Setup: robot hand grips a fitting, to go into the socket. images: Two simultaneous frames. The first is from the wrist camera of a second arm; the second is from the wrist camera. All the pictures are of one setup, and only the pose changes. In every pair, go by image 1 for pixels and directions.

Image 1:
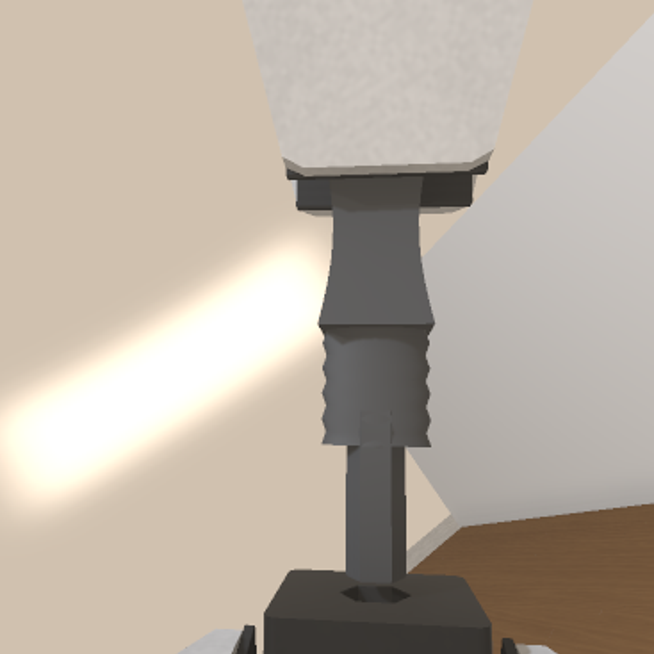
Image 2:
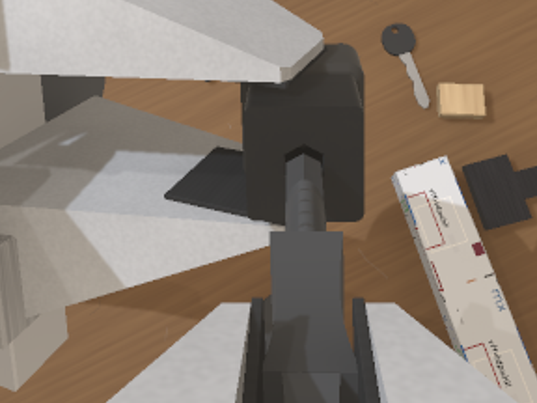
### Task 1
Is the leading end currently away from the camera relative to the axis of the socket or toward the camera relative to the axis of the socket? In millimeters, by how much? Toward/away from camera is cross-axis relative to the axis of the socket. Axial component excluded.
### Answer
Toward, 0.1 mm

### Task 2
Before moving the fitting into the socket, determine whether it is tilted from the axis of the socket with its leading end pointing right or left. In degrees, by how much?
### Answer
Left, 0.3°

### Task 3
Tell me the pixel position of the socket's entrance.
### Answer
(375, 593)

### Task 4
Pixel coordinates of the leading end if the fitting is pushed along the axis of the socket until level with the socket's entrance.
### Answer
(375, 594)

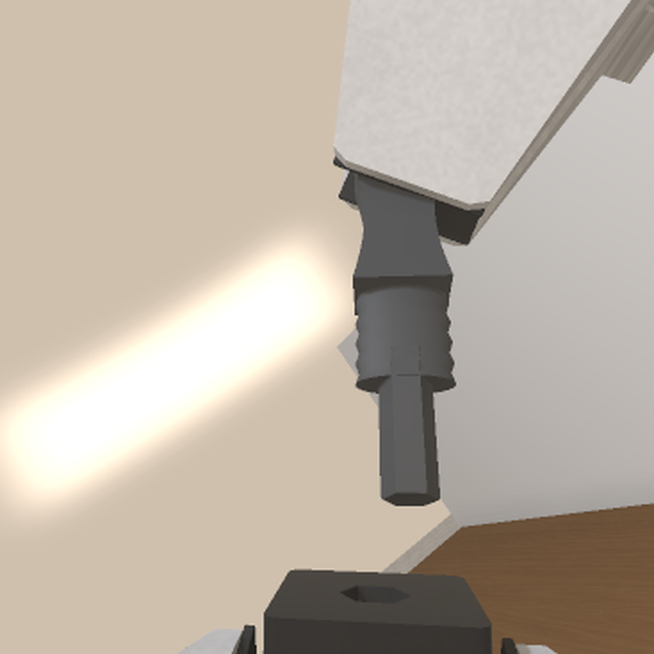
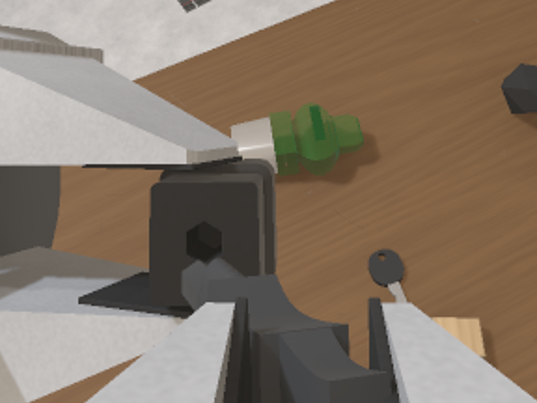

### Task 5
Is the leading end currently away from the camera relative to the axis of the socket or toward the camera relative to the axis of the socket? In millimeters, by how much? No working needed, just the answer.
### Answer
Away, 0.5 mm

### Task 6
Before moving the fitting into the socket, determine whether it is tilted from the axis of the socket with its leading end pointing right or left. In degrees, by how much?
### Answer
Right, 1.1°

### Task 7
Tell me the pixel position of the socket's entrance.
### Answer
(375, 593)

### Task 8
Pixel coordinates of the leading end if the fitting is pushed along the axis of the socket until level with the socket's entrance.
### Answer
(411, 594)
